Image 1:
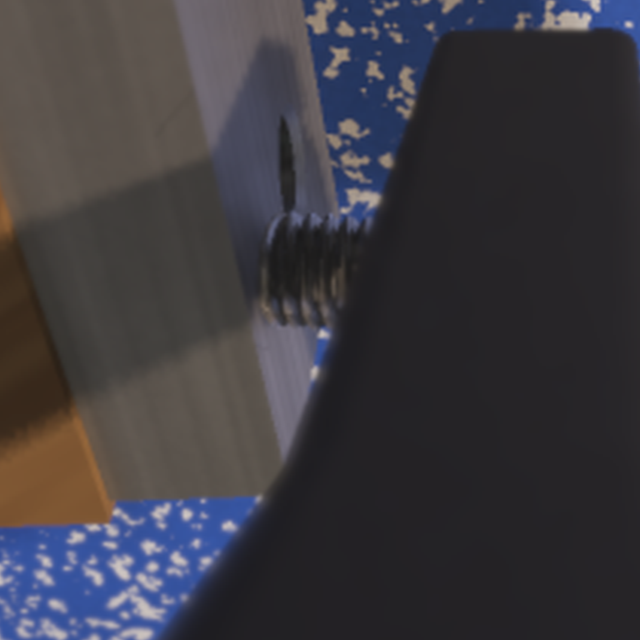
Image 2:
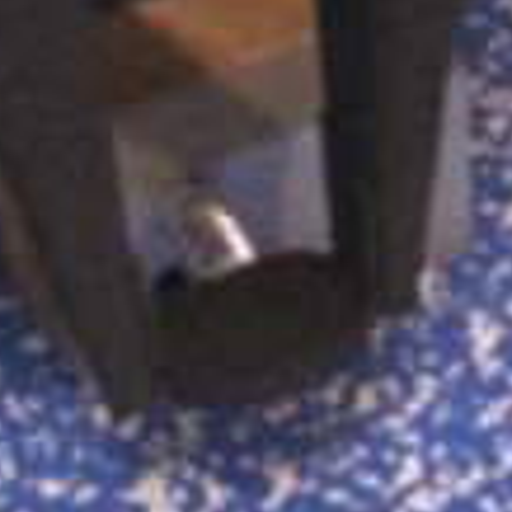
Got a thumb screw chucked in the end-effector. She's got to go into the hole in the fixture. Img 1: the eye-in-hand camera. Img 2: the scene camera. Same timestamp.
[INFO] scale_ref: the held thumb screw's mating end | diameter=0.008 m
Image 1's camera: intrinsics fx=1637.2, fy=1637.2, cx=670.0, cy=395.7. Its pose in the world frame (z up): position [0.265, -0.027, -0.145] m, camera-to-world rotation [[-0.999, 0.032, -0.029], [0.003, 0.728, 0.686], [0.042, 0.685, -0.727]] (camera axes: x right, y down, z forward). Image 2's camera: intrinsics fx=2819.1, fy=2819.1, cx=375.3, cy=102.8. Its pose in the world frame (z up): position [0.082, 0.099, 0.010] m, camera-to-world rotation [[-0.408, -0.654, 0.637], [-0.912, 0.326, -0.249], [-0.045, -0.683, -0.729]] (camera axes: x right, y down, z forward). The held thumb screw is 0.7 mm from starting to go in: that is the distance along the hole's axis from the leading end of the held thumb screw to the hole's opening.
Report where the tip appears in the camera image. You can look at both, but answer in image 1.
(275, 269)

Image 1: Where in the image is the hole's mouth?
(292, 171)

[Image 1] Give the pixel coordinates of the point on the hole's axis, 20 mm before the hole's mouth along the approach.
(563, 164)

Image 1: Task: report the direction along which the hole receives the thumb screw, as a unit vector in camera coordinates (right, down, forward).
[-1.00, 0.03, -0.03]

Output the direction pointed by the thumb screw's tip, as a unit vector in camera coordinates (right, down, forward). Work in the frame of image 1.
[-0.99, -0.07, 0.08]

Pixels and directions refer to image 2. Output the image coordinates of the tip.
(189, 212)

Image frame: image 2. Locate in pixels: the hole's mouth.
(187, 285)

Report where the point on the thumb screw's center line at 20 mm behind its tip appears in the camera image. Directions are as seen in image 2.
(252, 317)

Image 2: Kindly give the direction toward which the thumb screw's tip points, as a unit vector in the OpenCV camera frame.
[-0.40, -0.54, 0.74]

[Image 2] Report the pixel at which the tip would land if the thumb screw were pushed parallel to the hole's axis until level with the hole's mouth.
(187, 208)

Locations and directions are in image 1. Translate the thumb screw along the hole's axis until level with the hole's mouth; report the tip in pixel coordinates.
(265, 269)

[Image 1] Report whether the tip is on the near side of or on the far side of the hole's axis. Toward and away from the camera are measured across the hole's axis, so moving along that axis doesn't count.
near side

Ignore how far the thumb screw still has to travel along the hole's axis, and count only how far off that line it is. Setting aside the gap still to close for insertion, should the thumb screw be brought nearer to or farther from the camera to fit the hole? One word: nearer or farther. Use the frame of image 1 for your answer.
farther

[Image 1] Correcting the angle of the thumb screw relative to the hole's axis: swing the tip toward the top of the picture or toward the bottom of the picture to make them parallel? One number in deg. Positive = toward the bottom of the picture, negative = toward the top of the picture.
+5

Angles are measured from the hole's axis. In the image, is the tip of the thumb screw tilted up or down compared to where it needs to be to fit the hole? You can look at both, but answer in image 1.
up

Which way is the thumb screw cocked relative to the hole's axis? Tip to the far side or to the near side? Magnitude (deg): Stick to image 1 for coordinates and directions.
far side, 7°

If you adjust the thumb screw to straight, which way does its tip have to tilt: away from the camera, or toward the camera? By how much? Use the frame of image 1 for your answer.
Toward the camera, 7 degrees
